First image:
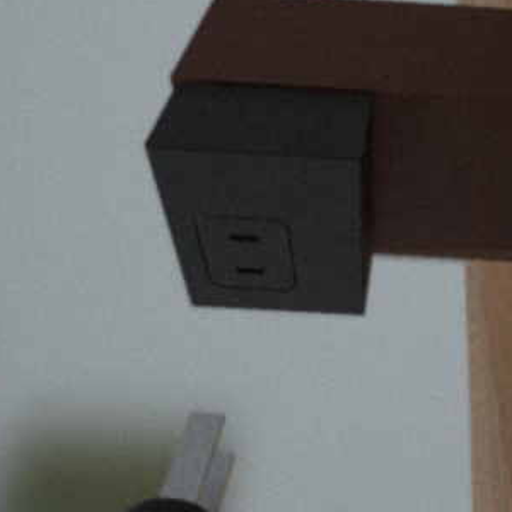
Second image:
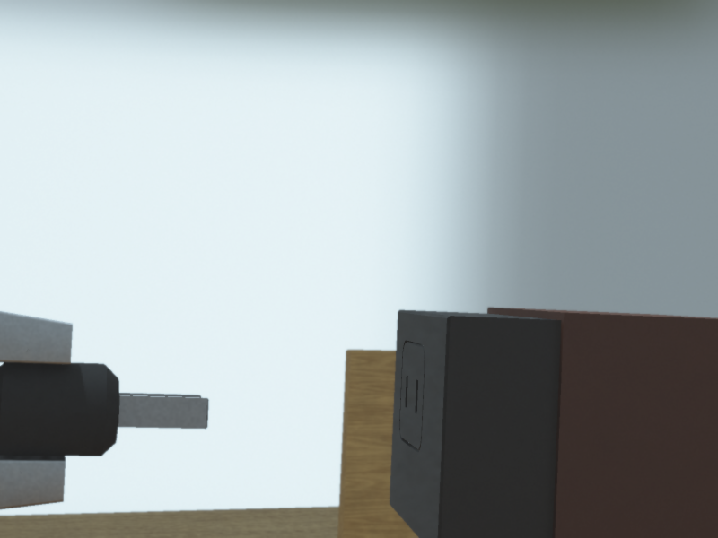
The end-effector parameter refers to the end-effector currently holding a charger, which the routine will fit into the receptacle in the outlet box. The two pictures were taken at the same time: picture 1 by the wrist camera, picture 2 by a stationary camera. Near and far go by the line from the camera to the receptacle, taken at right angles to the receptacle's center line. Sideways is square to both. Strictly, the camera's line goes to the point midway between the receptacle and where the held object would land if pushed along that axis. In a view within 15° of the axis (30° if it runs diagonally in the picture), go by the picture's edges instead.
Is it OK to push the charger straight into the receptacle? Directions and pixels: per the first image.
Not yet. Swing the charger's tail end 2° to the right and 7° away from the viewer, pivoting on its tip. Roll it 2° clockwise, as seen from its tail end. Shift the charger 3.9 mm to the left and 3.9 mm away from the viewer. Then guide it straight in.
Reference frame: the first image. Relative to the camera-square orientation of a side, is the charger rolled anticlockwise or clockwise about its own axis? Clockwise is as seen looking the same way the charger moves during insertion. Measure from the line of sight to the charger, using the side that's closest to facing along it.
anticlockwise
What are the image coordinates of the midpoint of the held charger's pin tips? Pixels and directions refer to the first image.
(213, 433)
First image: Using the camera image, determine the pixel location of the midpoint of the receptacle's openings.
(247, 255)
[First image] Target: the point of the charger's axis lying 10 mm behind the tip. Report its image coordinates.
(196, 485)
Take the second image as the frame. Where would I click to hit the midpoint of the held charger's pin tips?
(204, 411)
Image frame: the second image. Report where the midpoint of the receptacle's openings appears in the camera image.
(411, 394)
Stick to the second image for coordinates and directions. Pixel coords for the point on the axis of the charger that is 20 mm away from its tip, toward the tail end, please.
(107, 408)
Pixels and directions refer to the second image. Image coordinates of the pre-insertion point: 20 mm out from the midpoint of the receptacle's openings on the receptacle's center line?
(320, 391)
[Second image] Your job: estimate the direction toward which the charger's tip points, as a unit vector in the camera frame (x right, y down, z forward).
[0.97, 0.05, 0.25]
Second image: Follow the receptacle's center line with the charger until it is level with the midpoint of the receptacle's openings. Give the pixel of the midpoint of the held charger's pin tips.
(412, 417)
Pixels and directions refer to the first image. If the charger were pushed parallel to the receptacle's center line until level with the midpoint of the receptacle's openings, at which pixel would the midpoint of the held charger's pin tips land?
(266, 249)
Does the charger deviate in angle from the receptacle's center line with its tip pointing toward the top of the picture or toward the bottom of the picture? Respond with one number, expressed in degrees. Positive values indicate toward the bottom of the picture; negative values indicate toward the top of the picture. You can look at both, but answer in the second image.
0
